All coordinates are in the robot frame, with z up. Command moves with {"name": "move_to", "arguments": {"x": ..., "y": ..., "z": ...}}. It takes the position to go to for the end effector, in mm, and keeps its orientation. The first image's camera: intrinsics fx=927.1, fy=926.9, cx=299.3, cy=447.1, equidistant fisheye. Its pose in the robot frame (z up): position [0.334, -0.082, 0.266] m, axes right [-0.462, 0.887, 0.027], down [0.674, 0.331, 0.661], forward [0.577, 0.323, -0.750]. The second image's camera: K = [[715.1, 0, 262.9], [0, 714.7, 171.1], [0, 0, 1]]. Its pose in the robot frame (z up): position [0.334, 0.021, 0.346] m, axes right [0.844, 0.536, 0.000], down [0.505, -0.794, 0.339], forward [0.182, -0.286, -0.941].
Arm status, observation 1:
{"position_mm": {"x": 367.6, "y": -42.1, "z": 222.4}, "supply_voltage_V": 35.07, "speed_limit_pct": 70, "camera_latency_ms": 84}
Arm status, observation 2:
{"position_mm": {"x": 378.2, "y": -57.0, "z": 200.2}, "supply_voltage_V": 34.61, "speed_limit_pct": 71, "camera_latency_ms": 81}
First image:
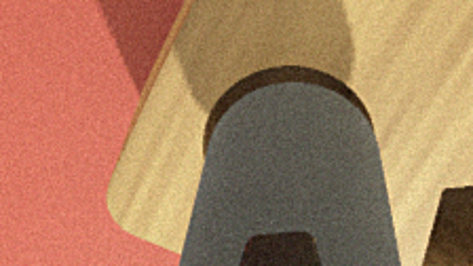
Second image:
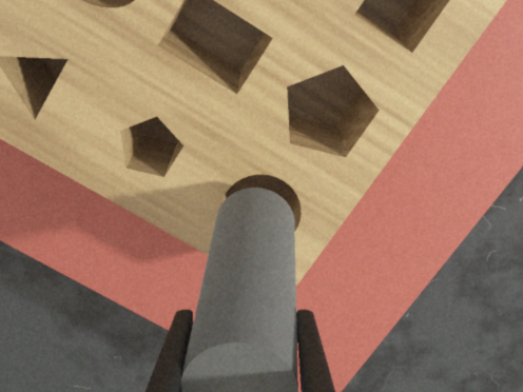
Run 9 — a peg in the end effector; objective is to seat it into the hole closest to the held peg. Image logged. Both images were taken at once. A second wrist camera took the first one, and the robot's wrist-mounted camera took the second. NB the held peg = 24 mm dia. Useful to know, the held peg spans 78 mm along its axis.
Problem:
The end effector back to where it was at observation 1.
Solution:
{"name": "move_to", "arguments": {"x": 367.6, "y": -42.1, "z": 222.4}}
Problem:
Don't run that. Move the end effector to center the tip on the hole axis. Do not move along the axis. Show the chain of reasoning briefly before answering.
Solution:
Now at {"x": 378.2, "y": -57.0, "z": 200.2}
Move by {"x": 1.7, "y": 0.4, "z": 0.0}
x: 378.2 + 1.7 = 379.9
y: -57.0 + 0.4 = -56.6
z: 200.2 + 0.0 = 200.2
Answer: {"name": "move_to", "arguments": {"x": 379.9, "y": -56.6, "z": 200.2}}
